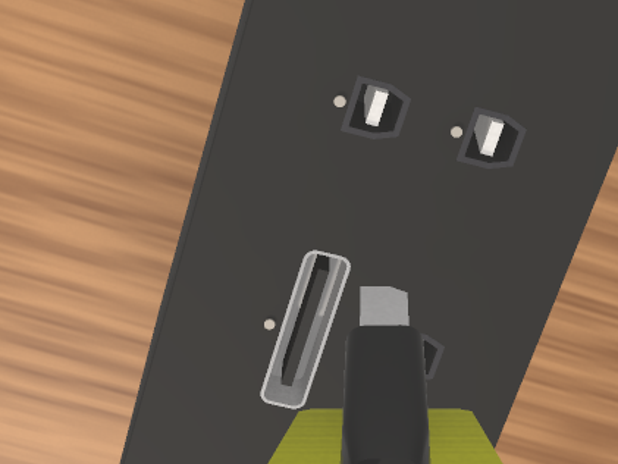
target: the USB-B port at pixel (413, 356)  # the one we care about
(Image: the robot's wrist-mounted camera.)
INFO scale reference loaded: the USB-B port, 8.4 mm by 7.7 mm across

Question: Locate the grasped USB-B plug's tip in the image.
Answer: (384, 306)

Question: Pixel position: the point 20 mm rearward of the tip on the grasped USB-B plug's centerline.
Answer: (385, 391)

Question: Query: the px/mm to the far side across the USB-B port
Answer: 4.5

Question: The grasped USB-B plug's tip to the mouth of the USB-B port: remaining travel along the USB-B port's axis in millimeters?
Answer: 25.2 mm

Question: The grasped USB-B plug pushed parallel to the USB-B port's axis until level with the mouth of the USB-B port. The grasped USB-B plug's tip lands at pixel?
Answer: (378, 225)

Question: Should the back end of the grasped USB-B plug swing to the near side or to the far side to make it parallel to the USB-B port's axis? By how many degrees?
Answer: 1 degree to the near side

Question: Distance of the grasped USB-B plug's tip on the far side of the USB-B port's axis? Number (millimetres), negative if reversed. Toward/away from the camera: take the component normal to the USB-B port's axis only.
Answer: -28.4

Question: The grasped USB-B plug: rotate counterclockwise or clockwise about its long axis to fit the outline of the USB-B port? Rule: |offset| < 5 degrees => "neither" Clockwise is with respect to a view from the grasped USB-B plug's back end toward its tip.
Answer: Clockwise

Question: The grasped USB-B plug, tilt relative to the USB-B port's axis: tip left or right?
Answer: Right

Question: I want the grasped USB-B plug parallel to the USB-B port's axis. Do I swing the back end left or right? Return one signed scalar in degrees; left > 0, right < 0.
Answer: -2
